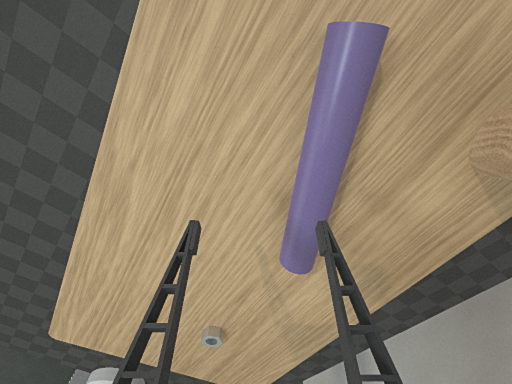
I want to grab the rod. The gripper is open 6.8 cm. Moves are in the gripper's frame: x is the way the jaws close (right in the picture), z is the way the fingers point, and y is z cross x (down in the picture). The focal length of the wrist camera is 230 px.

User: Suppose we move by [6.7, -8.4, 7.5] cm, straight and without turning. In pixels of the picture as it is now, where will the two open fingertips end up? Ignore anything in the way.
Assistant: [322, 13] and [455, 12]

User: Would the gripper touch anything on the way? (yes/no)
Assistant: no
